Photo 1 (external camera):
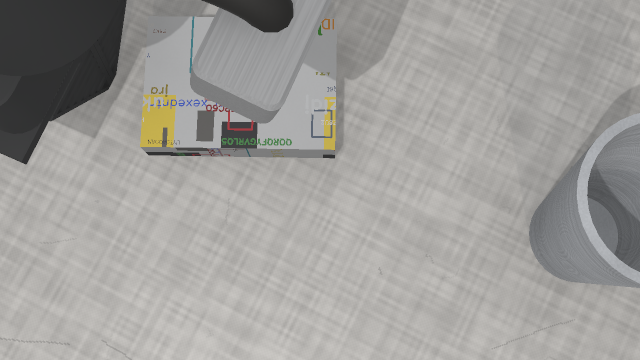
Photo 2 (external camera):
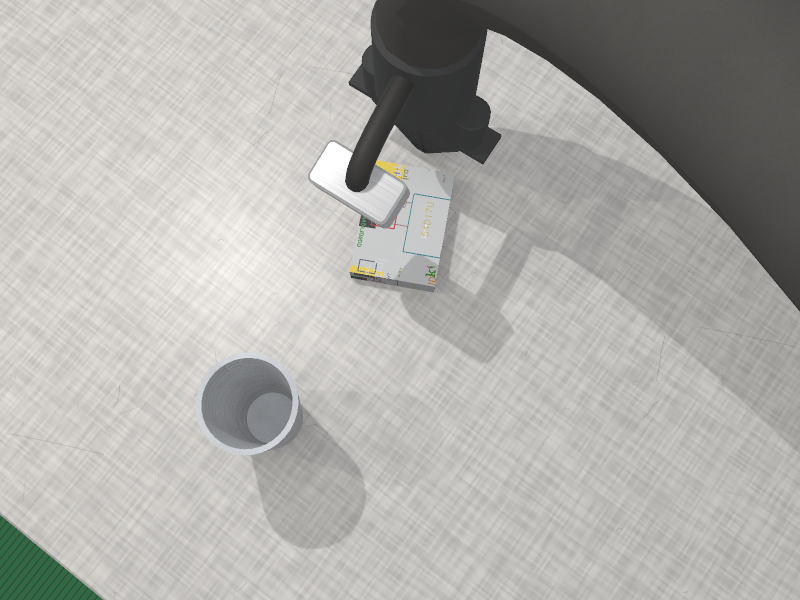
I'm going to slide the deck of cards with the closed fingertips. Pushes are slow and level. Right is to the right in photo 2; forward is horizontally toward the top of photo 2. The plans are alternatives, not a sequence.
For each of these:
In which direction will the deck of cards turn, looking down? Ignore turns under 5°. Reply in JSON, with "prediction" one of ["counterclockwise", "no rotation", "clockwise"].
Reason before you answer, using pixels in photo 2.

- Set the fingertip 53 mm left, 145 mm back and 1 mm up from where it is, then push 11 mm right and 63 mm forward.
Center of mass: [403, 225]
Path: [350, 335] to [366, 252]
Looking along the push, its line passes 23 mm left of the center of mass.
Pushing on the left turns it clockwise.
Answer: {"prediction": "clockwise"}

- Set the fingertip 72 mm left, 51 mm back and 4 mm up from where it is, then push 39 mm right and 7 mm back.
Center of mass: [403, 225]
Path: [326, 210] to [379, 219]
Looking along the push, its line passes 1 mm left of the center of mass.
That leaves almost no lever to turn it.
Answer: {"prediction": "no rotation"}
